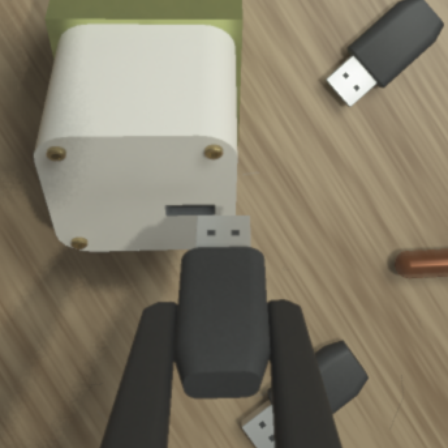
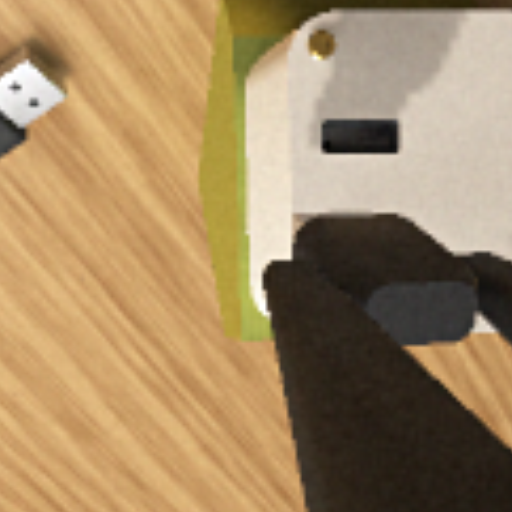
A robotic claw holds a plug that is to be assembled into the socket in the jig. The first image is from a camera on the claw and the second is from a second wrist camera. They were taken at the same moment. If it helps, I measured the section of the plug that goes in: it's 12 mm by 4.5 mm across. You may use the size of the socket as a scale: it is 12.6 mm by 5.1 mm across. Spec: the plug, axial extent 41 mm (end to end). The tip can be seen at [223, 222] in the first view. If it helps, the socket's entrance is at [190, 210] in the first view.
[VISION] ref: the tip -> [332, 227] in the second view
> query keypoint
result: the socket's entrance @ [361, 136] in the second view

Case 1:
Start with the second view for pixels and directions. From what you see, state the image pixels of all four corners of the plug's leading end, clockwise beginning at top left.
[292, 212], [372, 210], [371, 241], [291, 243]

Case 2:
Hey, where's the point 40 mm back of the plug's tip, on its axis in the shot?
[418, 311]

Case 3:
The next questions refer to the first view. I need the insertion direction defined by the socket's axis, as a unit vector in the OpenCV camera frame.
[-0.06, -0.71, 0.70]

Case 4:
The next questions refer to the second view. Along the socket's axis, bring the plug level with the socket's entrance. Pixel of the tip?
[313, 229]

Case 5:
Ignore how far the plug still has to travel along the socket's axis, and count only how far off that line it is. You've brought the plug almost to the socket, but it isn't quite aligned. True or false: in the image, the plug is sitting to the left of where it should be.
True

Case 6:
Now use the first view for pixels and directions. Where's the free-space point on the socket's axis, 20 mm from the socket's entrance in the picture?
[188, 285]

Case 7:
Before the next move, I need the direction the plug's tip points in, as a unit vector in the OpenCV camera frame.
[-0.06, -0.49, 0.87]

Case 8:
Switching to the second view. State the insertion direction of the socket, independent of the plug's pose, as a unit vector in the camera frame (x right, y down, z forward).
[0.01, 0.08, 1.00]

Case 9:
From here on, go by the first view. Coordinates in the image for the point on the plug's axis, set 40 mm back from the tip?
[222, 379]

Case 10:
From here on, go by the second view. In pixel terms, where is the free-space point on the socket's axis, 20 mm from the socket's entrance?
[399, 123]

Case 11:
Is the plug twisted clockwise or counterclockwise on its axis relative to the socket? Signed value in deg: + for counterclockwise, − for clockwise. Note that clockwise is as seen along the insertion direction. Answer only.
0.0

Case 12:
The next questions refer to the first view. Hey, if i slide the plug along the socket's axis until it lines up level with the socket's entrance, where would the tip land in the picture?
[223, 178]

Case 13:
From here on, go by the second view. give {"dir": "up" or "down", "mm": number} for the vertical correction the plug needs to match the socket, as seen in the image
{"dir": "up", "mm": 14.0}

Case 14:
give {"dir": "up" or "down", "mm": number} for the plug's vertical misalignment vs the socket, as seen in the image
{"dir": "down", "mm": 14.0}

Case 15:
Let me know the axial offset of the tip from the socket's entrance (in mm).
11.9 mm

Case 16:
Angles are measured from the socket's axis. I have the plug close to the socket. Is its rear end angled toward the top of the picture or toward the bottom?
Bottom

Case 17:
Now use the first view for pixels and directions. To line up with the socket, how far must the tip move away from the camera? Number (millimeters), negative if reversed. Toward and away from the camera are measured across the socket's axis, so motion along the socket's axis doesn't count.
14.0

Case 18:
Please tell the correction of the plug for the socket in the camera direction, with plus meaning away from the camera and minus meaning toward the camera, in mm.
+14.0 mm
